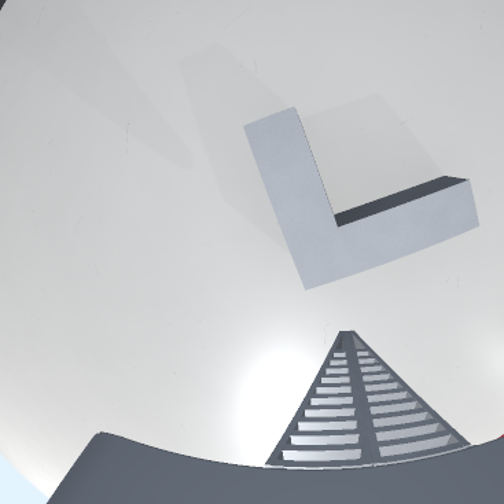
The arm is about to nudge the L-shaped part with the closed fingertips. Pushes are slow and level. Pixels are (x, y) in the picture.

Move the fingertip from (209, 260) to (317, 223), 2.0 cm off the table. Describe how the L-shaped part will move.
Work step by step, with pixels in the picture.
In the picture, it goes mostly right.
The center of mass is at (350, 208).
The push's line passes through the center of mass.
Pushing right, through the center of mass, slides it with almost no turn.
Answer: It slides along with almost no turn.
